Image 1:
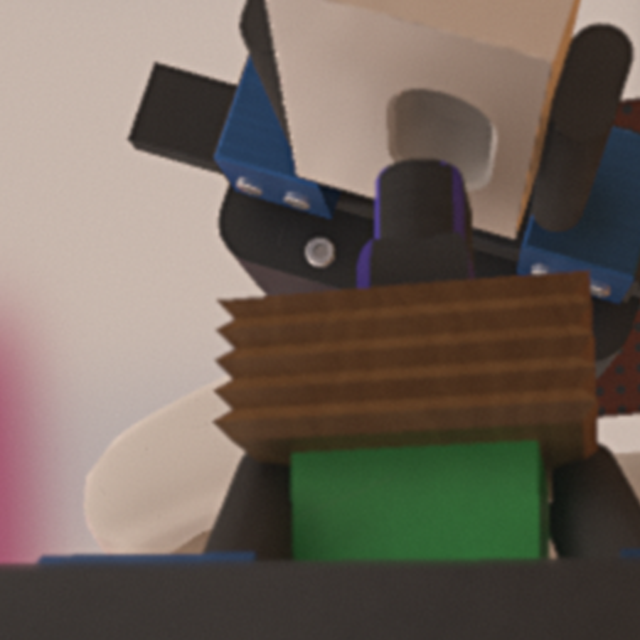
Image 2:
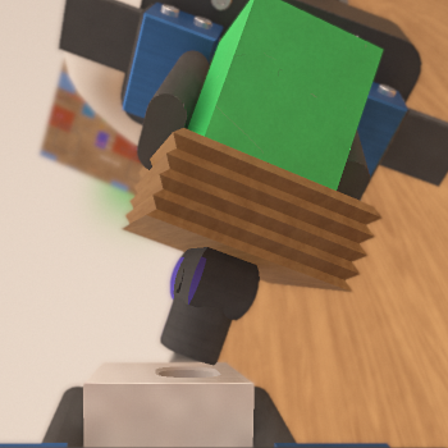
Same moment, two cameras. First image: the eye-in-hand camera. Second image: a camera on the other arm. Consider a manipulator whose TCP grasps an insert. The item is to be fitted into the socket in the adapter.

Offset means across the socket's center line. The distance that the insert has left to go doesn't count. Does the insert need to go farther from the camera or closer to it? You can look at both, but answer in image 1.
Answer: Closer to the camera, by 4.9 mm.
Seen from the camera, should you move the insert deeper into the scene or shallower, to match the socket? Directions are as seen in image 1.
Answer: Shallower
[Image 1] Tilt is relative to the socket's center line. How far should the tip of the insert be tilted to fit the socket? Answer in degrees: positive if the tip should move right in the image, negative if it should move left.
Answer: +19°
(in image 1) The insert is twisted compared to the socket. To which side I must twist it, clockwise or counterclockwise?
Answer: Clockwise
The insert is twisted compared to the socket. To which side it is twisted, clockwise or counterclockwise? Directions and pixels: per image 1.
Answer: Counterclockwise
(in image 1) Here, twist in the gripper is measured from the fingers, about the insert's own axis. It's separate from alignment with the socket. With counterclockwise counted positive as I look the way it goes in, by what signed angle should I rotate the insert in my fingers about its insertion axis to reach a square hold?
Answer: -9°
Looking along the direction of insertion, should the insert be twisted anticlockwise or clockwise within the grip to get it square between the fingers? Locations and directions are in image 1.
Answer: clockwise
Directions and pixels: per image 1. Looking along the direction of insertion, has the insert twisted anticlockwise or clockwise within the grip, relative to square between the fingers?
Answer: anticlockwise
